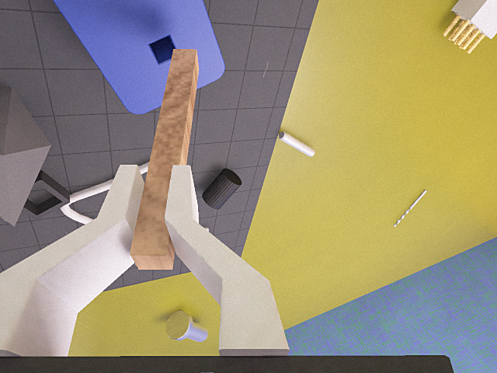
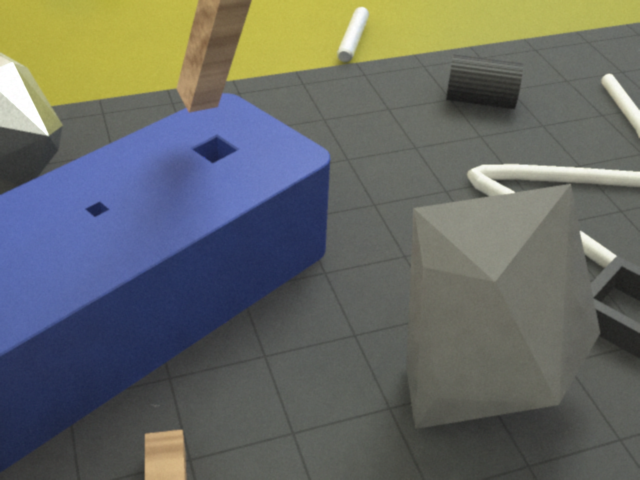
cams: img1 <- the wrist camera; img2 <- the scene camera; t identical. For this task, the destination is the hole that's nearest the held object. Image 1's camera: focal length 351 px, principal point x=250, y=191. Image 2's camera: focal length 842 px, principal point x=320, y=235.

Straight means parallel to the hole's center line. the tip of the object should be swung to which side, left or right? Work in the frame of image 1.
left
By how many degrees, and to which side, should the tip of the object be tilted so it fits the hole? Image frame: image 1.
22° to the left
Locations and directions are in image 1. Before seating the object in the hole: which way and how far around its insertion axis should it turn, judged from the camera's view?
counterclockwise 15°
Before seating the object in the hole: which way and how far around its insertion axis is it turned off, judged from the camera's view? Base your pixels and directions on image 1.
clockwise 15°
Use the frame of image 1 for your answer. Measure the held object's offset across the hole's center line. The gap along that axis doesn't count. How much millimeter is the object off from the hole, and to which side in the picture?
6.4 mm to the right
